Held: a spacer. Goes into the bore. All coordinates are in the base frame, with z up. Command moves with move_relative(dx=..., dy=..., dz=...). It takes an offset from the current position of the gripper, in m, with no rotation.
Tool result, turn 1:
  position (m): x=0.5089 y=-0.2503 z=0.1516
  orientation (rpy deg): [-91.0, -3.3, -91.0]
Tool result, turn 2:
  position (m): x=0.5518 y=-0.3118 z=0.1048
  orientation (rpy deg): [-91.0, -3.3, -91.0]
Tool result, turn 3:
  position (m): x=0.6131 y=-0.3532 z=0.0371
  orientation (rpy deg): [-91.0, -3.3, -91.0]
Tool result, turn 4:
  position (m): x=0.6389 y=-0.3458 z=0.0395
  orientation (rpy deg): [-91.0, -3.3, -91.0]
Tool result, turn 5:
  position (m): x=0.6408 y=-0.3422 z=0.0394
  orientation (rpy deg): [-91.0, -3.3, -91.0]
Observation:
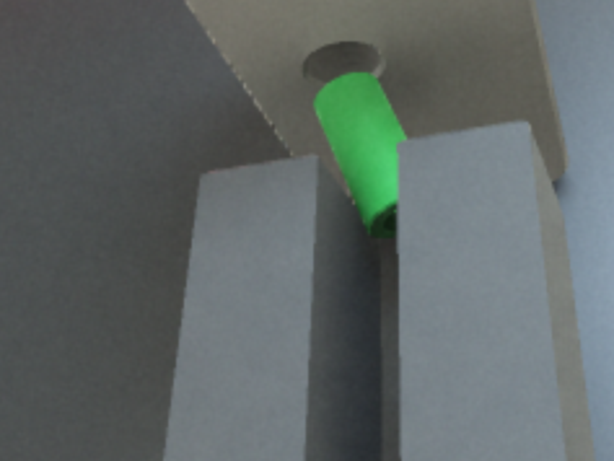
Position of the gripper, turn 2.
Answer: x=0.5518 y=-0.3118 z=0.1048
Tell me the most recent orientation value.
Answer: [-91.0, -3.3, -91.0]
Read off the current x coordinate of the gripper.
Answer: 0.6408
